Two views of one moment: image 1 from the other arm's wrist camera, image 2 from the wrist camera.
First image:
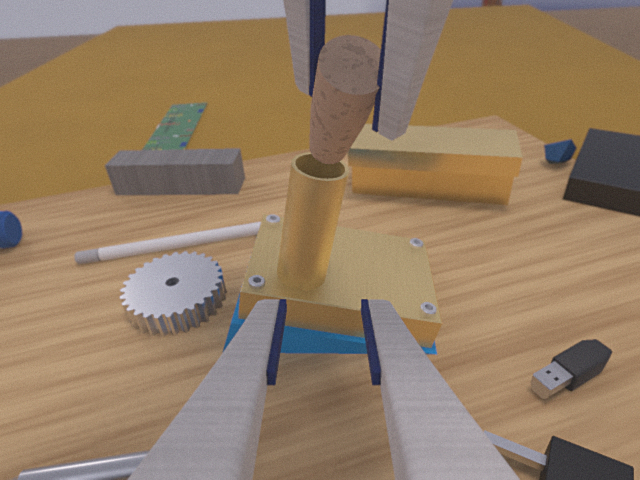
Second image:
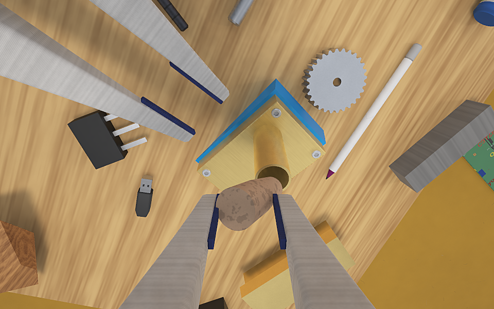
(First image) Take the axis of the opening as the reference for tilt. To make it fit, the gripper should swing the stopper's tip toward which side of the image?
Right
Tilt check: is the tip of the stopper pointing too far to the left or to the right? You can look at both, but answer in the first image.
left
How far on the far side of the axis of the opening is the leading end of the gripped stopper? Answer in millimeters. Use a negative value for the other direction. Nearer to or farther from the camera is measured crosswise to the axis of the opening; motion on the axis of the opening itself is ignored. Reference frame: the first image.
-1.0
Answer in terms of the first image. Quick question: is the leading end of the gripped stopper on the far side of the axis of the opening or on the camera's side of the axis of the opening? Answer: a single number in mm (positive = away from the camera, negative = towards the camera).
-1.0
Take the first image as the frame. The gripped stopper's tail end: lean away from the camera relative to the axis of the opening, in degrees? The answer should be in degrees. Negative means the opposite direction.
-34
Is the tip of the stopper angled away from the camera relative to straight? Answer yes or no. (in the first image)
yes
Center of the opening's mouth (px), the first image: (320, 165)
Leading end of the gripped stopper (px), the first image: (328, 147)
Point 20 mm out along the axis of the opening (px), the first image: (329, 111)
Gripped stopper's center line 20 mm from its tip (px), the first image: (338, 113)
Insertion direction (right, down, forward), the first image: [-0.16, 0.79, 0.59]
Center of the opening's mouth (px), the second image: (273, 179)
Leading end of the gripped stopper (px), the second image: (270, 188)
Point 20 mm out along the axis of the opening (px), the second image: (276, 202)
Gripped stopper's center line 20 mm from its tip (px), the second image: (256, 197)
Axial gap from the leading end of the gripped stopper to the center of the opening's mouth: 8.1 mm
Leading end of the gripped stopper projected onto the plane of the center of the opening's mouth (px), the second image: (269, 179)
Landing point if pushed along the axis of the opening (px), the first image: (324, 167)
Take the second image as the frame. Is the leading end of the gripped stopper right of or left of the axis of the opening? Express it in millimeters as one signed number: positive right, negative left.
-1.8
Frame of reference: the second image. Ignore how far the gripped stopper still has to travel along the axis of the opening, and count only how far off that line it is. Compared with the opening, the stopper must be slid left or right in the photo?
Right
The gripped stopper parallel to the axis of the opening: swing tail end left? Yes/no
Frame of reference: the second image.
No
